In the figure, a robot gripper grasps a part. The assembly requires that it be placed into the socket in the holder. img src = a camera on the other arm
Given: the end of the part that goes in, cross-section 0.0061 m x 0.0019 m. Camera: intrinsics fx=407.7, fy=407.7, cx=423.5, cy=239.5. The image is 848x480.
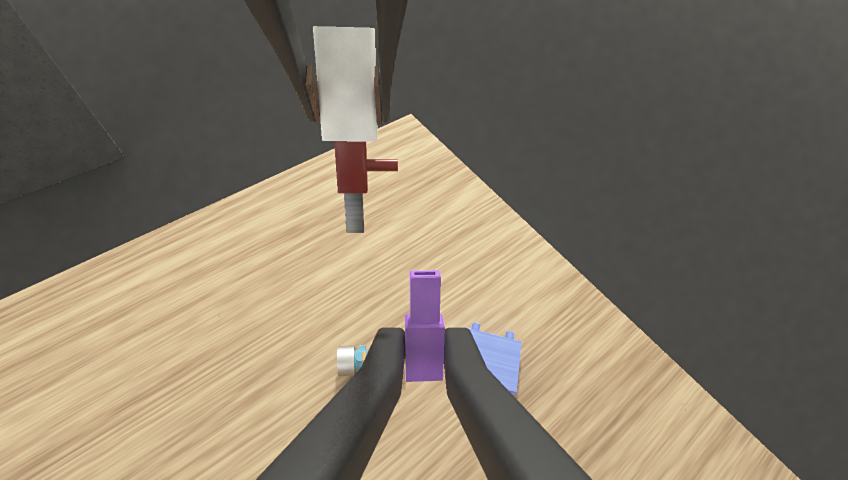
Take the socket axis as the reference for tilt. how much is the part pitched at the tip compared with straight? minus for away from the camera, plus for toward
-4°
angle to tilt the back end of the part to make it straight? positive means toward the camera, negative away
-4°
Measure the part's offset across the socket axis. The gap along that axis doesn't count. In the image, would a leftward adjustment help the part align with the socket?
No
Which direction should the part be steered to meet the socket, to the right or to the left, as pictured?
It should be steered to the right.
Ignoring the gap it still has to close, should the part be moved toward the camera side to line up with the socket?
Yes
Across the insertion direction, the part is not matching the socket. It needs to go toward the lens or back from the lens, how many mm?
Toward the lens, 22 mm.
